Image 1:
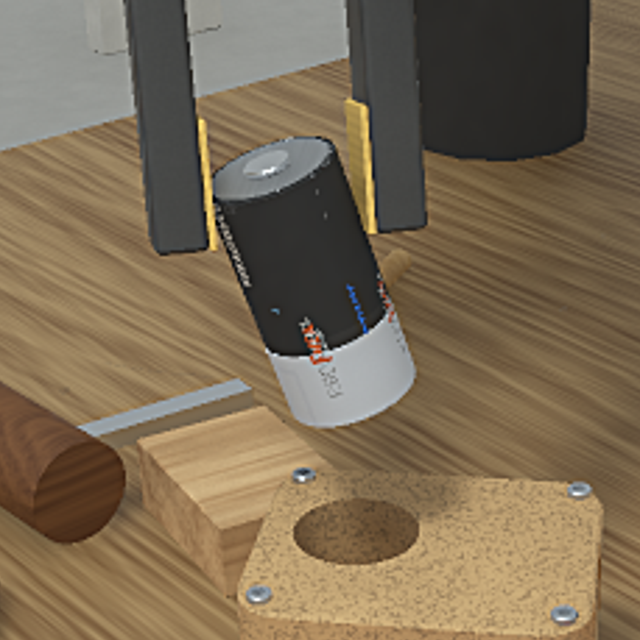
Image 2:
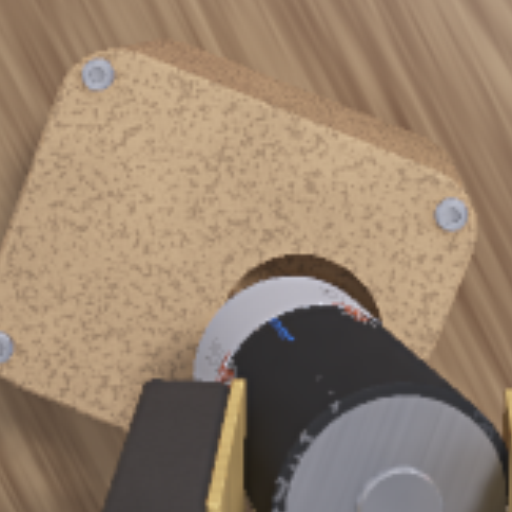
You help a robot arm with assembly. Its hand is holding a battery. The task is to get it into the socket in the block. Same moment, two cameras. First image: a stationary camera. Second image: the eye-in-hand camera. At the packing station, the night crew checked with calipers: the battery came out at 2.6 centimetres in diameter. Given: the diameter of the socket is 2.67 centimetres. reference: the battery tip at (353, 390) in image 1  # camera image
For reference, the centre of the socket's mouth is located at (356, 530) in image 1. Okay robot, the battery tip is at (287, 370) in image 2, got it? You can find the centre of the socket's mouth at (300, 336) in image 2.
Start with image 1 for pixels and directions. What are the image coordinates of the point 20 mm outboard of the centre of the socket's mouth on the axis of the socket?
(353, 448)

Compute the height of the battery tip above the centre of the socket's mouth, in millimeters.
35.2

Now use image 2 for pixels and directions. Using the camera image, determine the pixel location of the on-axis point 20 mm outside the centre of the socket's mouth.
(292, 368)

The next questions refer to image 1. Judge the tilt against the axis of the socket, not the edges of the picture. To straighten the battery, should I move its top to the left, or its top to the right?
Top to the right

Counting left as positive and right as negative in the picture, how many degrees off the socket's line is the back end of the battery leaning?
17°

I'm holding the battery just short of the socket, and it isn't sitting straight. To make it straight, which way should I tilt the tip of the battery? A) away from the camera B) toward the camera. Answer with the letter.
B

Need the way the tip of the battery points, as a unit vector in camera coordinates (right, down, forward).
[0.30, 0.80, 0.52]

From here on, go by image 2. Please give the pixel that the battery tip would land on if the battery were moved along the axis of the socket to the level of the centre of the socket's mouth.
(302, 312)

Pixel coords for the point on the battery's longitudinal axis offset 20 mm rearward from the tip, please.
(324, 416)

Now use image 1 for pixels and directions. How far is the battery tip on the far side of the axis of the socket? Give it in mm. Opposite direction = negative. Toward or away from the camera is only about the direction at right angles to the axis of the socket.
-3.9

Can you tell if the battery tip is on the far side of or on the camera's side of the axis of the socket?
Camera's side

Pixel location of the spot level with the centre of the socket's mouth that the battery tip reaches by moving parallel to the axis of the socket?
(358, 540)

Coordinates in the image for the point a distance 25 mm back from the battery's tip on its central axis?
(312, 283)
